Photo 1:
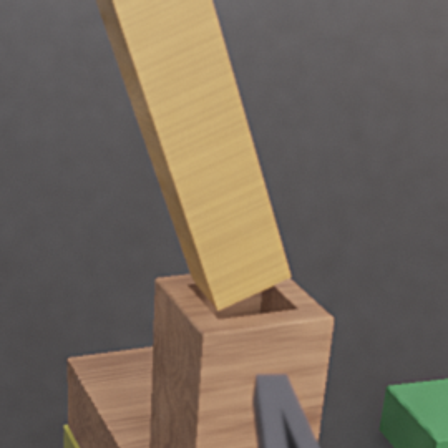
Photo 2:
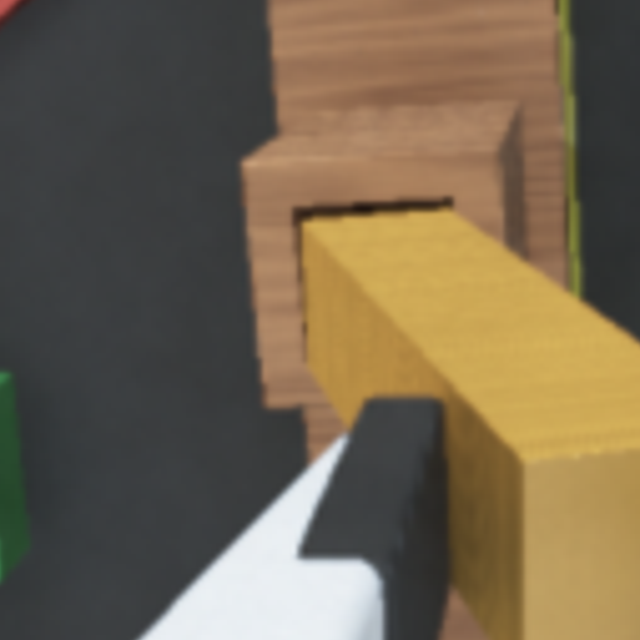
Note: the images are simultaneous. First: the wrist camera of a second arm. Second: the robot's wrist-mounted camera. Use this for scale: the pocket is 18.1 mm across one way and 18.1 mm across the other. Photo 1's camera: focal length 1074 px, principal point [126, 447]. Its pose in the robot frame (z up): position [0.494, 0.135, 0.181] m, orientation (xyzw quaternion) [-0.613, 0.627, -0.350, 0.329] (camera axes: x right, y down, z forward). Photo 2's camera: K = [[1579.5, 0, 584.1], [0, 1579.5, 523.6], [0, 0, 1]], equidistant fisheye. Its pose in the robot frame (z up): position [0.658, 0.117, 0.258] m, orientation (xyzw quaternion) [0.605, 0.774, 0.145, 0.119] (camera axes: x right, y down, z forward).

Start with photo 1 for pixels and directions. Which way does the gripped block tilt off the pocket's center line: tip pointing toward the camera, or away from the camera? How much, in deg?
Away, 7°
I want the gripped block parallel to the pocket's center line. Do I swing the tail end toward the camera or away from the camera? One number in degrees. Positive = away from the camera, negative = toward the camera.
7
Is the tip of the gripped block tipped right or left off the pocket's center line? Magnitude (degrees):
Right, 19°
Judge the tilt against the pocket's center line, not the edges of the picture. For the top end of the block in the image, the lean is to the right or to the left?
left
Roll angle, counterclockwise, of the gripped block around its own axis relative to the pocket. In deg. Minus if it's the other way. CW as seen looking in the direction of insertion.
-3
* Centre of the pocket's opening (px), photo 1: [241, 296]
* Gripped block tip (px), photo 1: [240, 278]
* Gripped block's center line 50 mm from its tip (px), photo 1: [167, 48]
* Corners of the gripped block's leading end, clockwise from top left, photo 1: [192, 280], [261, 248], [290, 277], [217, 310]
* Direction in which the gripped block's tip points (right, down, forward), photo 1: [0.33, 0.76, 0.57]
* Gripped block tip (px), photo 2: [378, 288]
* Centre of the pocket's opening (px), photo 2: [377, 280]
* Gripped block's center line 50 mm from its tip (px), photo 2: [518, 433]
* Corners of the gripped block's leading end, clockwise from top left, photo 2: [301, 221], [450, 209], [452, 353], [308, 368]
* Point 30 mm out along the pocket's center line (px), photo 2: [335, 352]
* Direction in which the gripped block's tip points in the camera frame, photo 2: [-0.34, -0.37, 0.86]
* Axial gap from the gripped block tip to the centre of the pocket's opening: 4.2 mm
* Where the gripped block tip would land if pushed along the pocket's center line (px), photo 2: [383, 280]
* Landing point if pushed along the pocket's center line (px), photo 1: [238, 297]
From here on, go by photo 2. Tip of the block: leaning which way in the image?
Left
